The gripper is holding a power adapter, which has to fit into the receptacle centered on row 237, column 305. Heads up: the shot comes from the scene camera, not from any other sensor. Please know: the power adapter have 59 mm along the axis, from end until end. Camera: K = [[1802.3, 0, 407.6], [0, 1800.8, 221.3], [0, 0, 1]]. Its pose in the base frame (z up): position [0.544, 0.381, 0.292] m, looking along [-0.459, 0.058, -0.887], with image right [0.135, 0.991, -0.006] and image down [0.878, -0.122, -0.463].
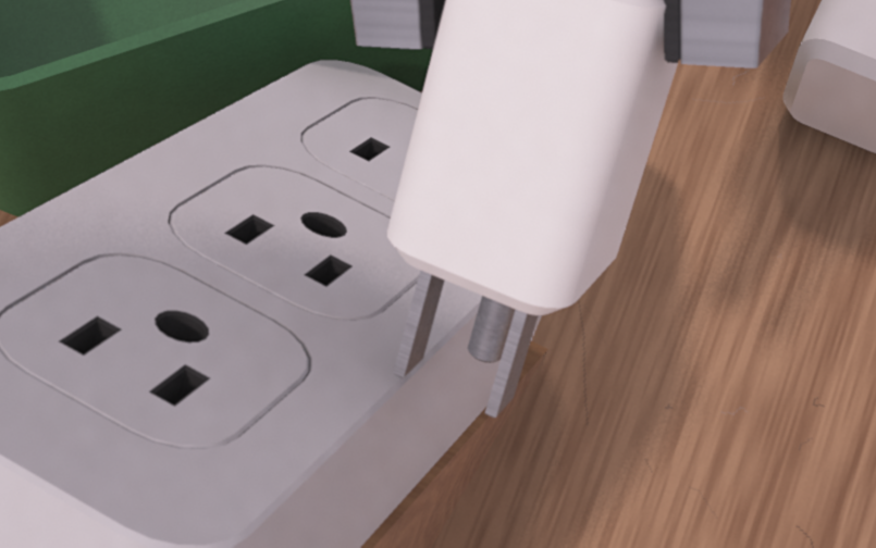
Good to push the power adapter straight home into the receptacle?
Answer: No. Swing the power adapter's back end 5 degrees right, pivoting on its tip. Shift the power adapter 26.5 mm left and 22.8 mm to the far side. Then push it straight in.
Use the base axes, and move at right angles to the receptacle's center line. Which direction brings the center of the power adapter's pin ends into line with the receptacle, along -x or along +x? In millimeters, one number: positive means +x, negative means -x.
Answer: -28.6
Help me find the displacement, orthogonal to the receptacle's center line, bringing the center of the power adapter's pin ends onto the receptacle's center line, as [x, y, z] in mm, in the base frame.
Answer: [-28.6, -17.6, -9.5]
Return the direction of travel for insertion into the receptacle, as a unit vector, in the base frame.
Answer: [0.49, -0.38, -0.78]
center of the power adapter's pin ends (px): (467, 372)
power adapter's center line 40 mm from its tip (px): (549, 86)
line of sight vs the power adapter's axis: 61 degrees
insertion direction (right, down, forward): [-0.31, 0.84, 0.44]
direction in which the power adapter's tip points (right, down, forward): [-0.23, 0.88, 0.42]
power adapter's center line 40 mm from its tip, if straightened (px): (577, 99)
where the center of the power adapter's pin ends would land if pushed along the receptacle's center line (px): (462, 384)
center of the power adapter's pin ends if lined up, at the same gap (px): (309, 226)
